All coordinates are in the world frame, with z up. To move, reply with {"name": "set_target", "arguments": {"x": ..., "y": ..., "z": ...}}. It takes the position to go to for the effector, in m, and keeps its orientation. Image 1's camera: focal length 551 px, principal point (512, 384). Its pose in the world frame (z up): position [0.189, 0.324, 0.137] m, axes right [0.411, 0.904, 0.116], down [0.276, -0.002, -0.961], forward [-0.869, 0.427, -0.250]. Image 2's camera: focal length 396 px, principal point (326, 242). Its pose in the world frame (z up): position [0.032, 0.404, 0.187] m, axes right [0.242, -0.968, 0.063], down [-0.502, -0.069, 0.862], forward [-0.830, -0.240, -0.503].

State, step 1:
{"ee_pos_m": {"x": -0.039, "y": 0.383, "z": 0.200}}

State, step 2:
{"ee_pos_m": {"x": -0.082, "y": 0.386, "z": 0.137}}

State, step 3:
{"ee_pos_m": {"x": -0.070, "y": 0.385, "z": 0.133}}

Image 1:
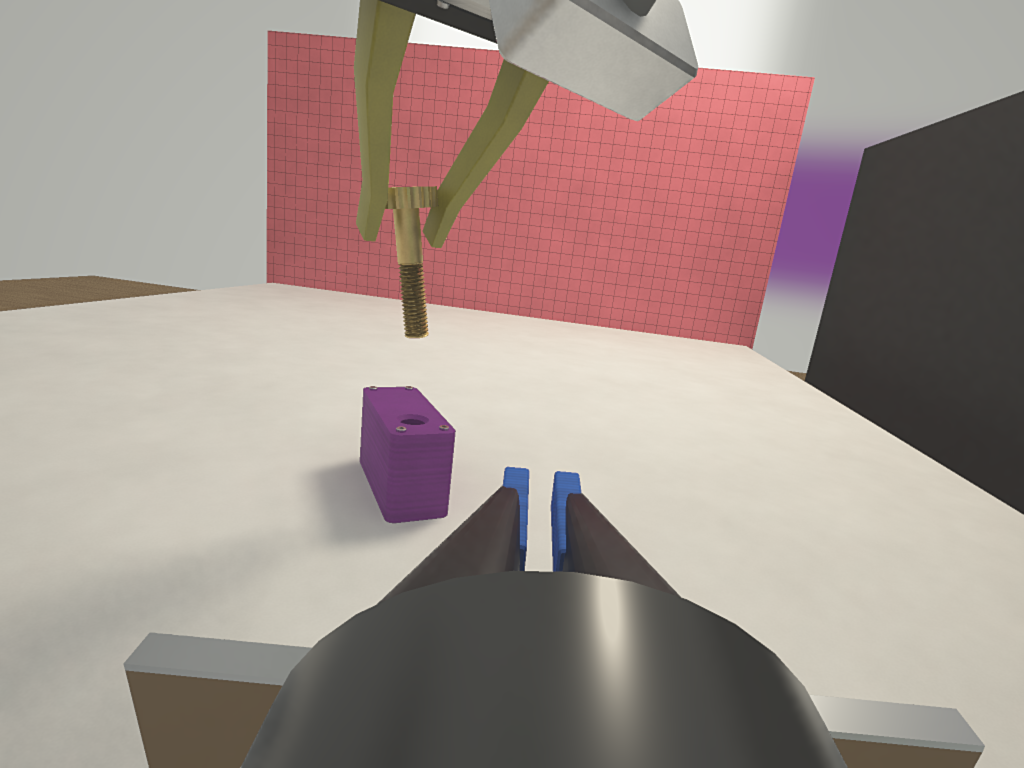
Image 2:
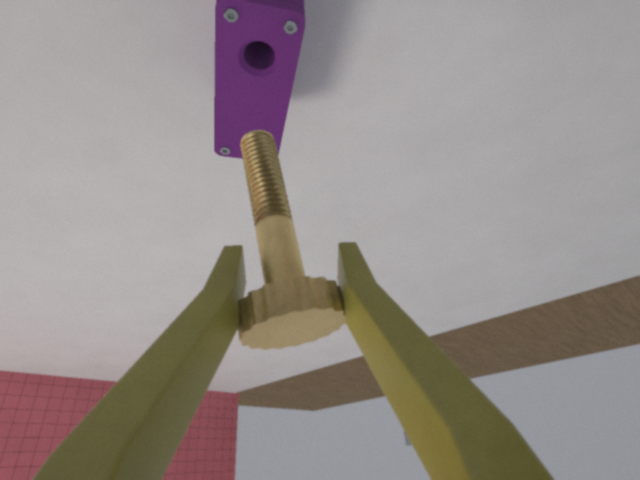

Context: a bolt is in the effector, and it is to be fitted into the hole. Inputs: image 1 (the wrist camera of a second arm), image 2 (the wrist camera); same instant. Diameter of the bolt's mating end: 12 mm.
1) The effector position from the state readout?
{"x": -0.070, "y": 0.385, "z": 0.133}
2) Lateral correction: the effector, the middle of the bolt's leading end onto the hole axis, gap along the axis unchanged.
{"name": "set_target", "arguments": {"x": -0.068, "y": 0.386, "z": 0.133}}
